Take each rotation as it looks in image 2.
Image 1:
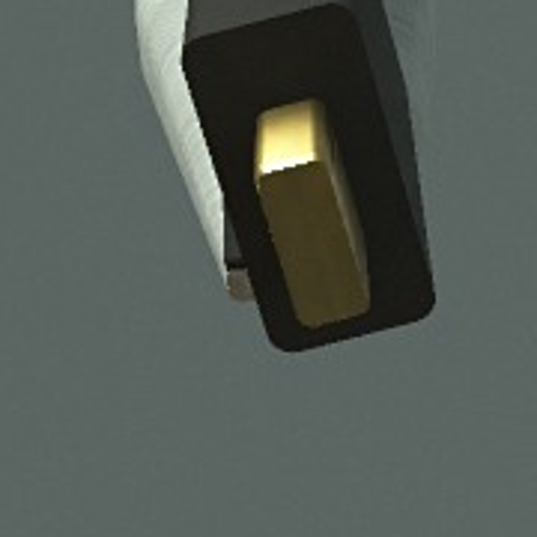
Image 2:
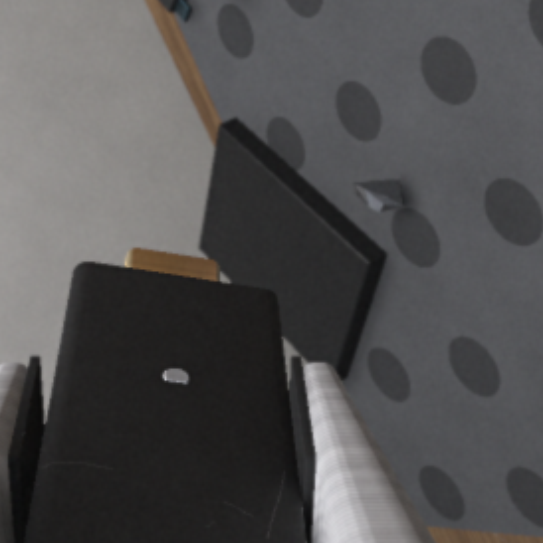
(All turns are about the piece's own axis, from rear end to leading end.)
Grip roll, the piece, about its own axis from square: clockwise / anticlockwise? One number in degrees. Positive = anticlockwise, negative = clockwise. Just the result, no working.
-11

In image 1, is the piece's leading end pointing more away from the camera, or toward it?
Toward

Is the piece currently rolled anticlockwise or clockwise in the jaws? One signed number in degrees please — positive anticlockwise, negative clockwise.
-11
